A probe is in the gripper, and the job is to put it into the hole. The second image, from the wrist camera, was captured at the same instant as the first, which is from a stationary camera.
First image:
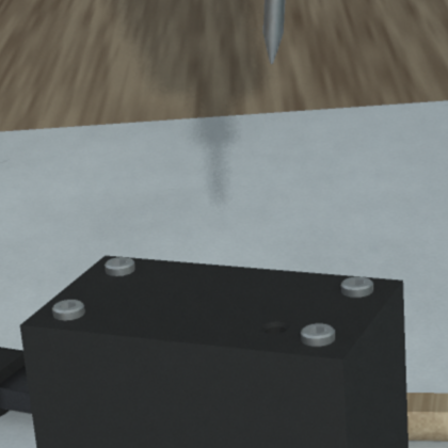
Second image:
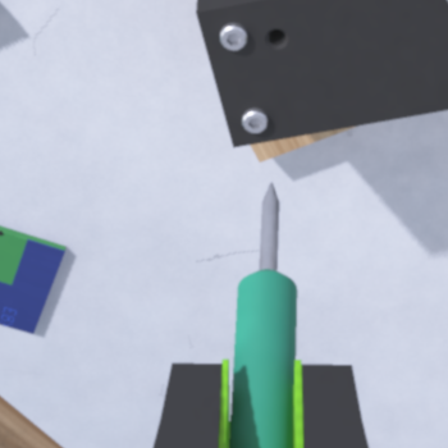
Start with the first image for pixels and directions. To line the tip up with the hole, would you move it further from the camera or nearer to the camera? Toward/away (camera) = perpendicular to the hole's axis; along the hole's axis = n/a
Nearer

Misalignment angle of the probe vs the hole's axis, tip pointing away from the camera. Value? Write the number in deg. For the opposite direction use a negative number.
-7

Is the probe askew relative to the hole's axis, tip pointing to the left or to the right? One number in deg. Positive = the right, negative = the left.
-7

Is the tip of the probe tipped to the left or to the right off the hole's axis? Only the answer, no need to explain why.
Left

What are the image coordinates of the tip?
[271, 63]

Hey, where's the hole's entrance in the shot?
[275, 327]

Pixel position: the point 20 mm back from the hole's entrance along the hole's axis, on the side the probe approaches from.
[266, 196]

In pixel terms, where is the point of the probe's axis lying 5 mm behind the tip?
[273, 26]

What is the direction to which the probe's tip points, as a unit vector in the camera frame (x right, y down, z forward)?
[-0.03, 0.96, 0.28]

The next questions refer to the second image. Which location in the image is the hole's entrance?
[276, 39]

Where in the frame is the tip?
[271, 183]

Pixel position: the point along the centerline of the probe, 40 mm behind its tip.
[263, 397]

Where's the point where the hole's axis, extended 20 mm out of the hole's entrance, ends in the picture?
[276, 104]

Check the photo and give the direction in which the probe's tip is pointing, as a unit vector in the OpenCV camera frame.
[0.03, -0.86, 0.51]

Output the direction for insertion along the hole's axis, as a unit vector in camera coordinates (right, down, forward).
[0.01, -0.76, 0.65]

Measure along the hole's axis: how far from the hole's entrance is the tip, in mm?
38.4 mm

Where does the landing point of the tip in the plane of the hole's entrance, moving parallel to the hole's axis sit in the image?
[271, 49]

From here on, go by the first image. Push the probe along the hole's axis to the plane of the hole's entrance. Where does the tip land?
[288, 323]
